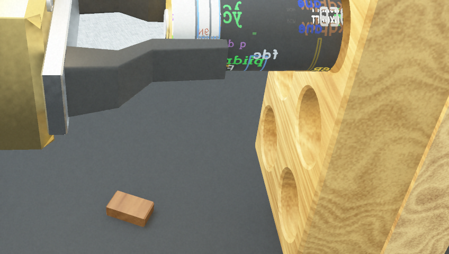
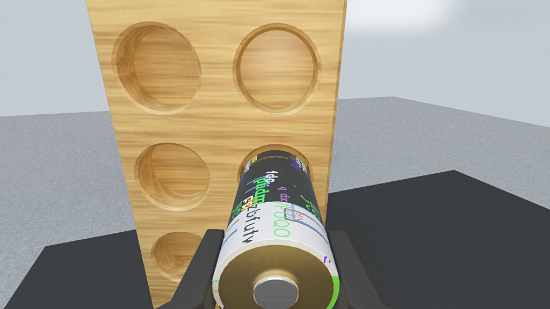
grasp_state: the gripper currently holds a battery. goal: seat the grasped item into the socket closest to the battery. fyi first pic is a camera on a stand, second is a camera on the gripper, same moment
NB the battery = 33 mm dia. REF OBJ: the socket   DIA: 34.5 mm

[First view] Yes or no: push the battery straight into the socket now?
Yes. It's lined up and straight, so guide it straight in.
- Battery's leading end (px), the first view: (327, 28)
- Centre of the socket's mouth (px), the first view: (332, 28)
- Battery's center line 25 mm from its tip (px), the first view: (264, 27)
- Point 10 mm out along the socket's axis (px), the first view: (307, 27)
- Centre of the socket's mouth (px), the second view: (275, 180)
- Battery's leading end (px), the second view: (275, 181)
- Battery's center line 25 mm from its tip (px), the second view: (275, 211)
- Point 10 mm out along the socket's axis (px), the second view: (275, 190)
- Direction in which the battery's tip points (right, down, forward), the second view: [0.00, -0.36, 0.93]
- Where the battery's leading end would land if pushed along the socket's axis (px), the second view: (275, 180)
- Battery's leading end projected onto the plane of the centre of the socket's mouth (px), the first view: (332, 28)
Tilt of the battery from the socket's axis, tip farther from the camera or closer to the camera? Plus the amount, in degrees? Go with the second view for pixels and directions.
0°
